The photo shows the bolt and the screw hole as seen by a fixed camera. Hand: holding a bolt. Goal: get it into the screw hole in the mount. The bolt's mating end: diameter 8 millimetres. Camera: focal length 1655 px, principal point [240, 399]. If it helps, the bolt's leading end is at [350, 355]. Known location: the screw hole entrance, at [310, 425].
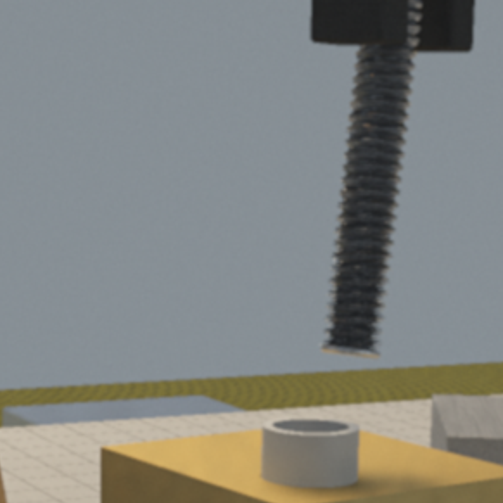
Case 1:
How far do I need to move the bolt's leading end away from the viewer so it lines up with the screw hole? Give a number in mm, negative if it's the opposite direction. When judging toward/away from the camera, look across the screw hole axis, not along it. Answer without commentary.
-7.8
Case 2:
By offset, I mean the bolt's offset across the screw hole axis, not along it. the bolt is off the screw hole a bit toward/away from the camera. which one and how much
away, 7.8 mm
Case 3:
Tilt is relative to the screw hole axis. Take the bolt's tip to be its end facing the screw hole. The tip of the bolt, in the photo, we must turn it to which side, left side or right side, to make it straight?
right
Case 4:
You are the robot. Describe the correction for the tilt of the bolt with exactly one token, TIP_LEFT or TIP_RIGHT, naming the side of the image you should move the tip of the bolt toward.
TIP_RIGHT
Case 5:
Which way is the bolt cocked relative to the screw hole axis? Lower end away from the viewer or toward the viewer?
Toward
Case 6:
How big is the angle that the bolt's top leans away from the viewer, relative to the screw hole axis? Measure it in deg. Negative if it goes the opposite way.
+10
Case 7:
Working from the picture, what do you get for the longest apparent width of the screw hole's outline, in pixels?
77 px
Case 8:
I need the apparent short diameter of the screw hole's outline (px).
14 px
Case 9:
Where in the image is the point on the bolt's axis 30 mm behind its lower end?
[378, 120]
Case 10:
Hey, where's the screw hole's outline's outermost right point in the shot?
[349, 427]
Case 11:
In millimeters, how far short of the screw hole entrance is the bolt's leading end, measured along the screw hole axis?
7.9 mm
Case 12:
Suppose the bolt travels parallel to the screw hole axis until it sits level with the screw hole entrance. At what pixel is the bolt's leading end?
[348, 416]
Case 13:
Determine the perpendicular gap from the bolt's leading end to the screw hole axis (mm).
9.1 mm
